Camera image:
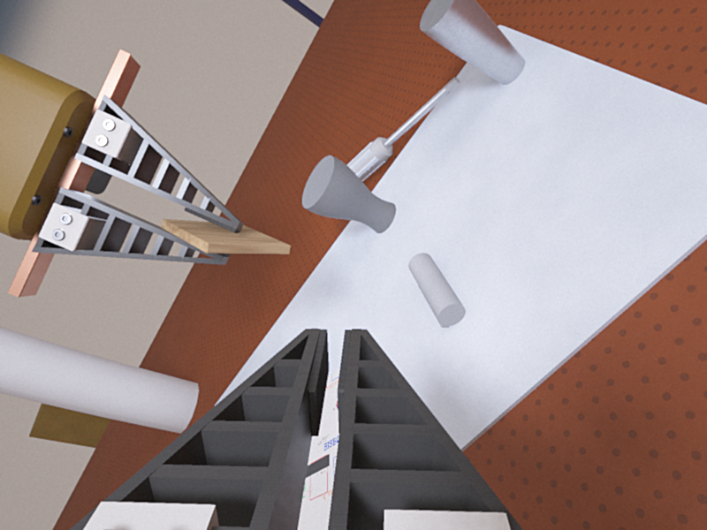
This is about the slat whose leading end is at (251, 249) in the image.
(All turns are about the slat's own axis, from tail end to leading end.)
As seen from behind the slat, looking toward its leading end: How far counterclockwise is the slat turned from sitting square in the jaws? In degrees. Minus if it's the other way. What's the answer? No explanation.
-17.8
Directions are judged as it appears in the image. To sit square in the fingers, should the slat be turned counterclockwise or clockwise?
clockwise
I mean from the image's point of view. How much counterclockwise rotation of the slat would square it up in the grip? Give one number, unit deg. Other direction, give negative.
-17.8
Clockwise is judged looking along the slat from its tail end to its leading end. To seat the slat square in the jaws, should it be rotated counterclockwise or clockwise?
counterclockwise
